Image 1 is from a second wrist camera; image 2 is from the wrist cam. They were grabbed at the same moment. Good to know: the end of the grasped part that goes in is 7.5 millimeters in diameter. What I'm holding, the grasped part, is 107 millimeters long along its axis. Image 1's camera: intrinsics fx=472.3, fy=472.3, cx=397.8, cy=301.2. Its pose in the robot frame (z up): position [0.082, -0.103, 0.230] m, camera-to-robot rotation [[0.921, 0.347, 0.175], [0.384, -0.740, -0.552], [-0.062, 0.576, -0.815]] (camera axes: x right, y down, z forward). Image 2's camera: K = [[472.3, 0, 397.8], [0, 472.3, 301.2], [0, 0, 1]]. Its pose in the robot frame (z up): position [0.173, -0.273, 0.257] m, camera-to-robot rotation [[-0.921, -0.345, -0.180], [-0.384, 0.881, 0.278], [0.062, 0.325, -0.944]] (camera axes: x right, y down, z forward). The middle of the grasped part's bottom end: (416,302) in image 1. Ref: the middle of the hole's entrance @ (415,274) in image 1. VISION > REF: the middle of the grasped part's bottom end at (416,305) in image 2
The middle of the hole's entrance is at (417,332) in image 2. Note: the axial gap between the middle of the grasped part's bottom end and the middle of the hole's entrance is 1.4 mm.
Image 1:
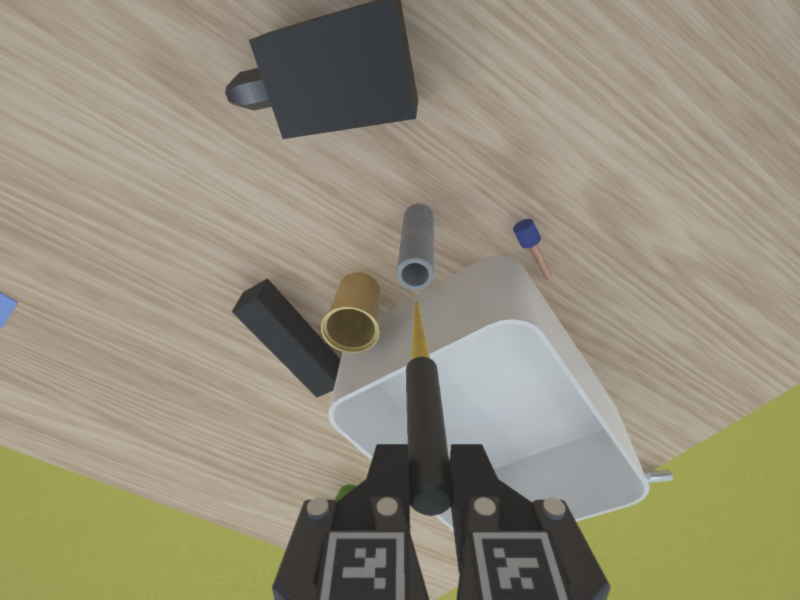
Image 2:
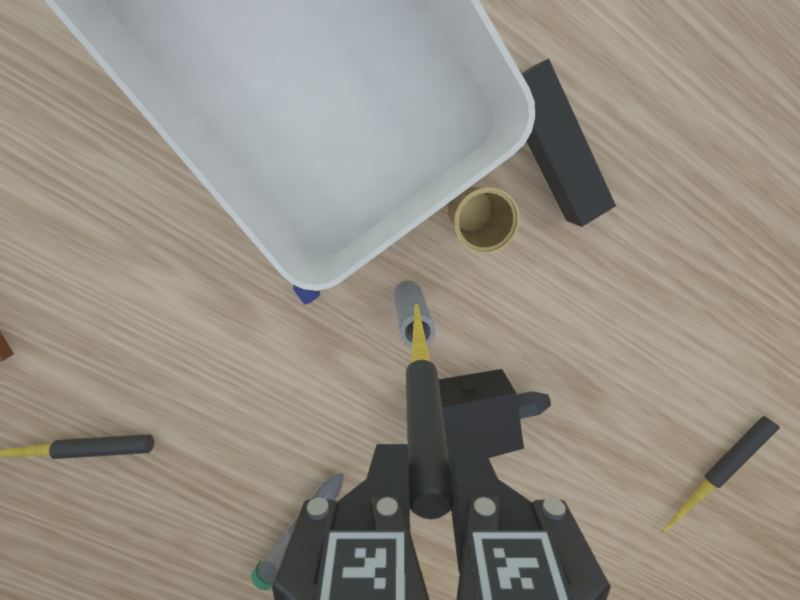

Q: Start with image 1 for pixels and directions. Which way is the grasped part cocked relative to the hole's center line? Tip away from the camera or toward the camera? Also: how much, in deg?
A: 8 degrees away
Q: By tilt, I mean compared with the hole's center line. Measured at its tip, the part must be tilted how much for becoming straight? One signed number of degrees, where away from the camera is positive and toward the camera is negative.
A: -8°
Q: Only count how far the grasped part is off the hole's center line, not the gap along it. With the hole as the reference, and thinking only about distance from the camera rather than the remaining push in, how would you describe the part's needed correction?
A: Closer to the camera
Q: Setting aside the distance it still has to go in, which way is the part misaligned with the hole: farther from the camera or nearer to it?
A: Farther
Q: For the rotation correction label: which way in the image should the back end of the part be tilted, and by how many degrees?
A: Left, 3°
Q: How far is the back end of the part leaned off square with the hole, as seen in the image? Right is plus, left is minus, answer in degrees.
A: 3°
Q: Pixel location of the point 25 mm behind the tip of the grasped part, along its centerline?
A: (418,331)
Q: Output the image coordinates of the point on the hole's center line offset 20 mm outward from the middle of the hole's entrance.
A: (413,301)
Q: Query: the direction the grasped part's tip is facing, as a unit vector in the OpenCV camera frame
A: [0.00, -0.46, 0.89]
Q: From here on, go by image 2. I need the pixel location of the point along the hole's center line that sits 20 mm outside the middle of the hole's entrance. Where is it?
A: (422,350)
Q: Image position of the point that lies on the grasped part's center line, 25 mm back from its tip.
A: (418,334)
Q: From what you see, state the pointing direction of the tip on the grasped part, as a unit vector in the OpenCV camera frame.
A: [0.00, -0.46, 0.89]
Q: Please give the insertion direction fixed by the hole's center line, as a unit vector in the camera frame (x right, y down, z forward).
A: [-0.06, -0.33, 0.94]
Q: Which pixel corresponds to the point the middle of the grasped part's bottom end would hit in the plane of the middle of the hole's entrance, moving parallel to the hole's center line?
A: (416,304)
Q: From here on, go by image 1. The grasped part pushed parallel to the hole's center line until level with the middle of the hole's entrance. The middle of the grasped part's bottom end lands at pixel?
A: (416,300)
